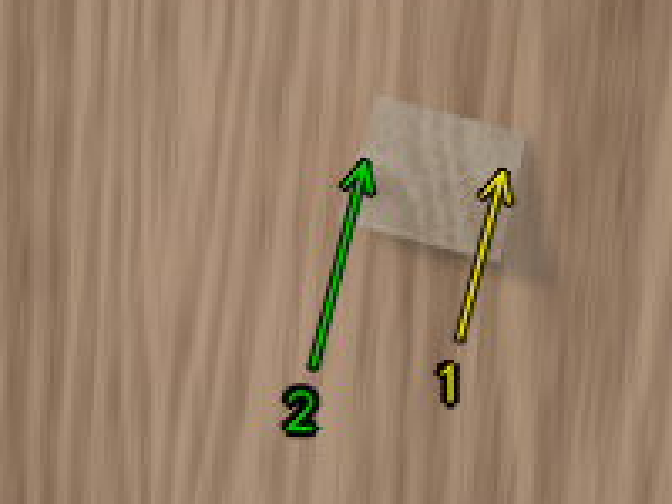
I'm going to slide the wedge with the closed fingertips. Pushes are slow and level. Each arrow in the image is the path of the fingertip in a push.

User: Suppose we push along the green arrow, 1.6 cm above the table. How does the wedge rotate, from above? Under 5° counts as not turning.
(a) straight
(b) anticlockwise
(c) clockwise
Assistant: c

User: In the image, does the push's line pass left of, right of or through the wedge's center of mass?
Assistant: Left of it

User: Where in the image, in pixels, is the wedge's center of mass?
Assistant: [431, 192]

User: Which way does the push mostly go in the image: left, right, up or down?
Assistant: up
